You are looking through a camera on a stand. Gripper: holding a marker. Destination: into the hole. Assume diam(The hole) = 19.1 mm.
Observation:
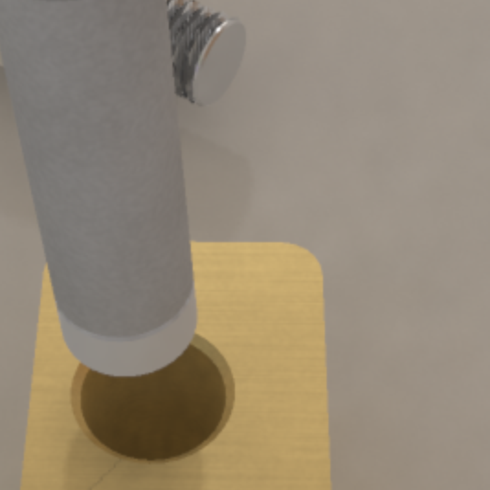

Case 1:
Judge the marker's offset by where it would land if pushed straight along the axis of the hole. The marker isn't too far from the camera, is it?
Yes, it is.
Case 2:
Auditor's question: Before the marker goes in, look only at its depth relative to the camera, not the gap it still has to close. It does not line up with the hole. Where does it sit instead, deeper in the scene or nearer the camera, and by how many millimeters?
Deeper in the scene, 3.2 mm
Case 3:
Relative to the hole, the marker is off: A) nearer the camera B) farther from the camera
B
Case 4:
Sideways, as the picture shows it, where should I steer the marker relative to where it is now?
Further right
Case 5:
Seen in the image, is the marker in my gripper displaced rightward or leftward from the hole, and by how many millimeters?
Leftward, 2.3 mm
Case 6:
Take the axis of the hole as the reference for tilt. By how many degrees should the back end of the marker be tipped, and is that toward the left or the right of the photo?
2°, toward the right.
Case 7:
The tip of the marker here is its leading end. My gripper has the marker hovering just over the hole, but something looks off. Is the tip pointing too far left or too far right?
Too far right.
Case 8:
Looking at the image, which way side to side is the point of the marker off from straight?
Right
